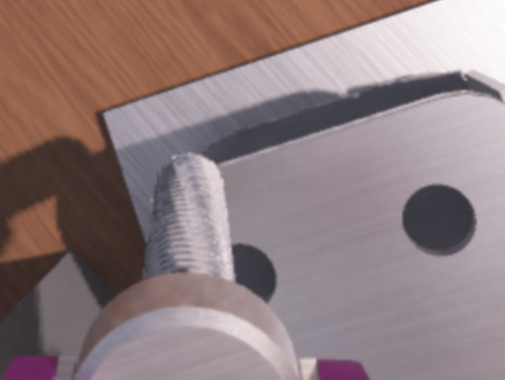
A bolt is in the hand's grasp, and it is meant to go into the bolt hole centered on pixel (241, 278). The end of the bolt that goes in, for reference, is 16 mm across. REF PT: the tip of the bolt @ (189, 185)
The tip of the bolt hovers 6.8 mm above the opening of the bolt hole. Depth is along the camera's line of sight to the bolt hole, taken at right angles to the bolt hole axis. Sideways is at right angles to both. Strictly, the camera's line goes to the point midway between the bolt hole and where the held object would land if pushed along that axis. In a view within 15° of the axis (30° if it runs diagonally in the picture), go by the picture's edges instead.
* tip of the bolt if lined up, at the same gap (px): (239, 288)
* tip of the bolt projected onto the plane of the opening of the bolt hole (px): (193, 178)
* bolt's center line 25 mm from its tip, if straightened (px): (169, 214)
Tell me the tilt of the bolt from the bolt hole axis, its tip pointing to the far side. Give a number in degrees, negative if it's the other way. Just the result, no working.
-4
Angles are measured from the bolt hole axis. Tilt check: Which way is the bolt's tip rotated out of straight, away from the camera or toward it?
The tip is rotated 4° toward the camera.
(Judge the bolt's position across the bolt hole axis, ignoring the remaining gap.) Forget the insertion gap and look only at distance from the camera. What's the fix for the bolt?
Move it away from the camera.
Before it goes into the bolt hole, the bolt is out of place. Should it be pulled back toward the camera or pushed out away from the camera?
Pushed out
